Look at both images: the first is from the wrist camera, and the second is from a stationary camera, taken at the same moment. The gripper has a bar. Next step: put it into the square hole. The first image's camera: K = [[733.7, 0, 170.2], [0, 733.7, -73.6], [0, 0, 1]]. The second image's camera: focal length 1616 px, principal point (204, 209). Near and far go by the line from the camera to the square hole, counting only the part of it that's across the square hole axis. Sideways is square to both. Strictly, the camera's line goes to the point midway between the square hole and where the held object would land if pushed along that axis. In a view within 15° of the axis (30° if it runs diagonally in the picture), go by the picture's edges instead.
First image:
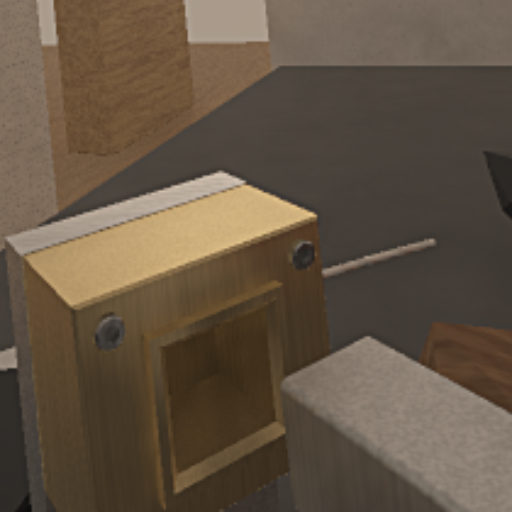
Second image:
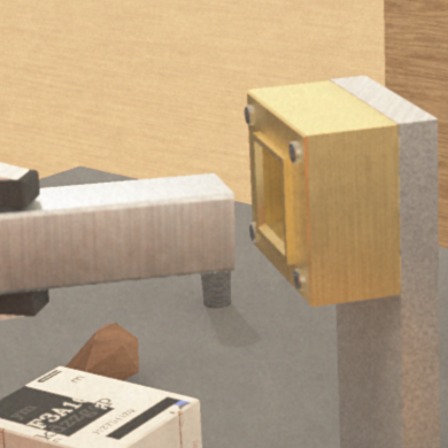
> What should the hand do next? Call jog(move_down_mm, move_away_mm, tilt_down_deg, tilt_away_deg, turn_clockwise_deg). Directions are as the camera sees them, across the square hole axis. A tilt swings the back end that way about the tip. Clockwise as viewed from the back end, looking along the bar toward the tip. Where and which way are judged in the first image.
jog(7.2, -7.9, 1, 2, 0)
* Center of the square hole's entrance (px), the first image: (227, 391)
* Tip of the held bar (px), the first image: (335, 419)
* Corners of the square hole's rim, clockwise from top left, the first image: (168, 353), (269, 309), (281, 426), (181, 480)
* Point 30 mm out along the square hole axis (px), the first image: (352, 501)
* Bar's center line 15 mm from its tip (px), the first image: (407, 471)
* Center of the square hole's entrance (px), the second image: (269, 197)
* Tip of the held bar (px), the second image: (223, 221)
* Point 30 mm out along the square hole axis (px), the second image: (155, 211)
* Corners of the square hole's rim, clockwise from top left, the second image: (256, 148), (279, 168), (282, 248), (259, 224)
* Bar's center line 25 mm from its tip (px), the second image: (125, 230)
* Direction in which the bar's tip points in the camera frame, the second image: [0.97, -0.09, 0.24]
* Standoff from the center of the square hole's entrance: 15 mm
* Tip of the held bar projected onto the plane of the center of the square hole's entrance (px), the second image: (281, 214)
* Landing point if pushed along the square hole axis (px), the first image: (277, 374)
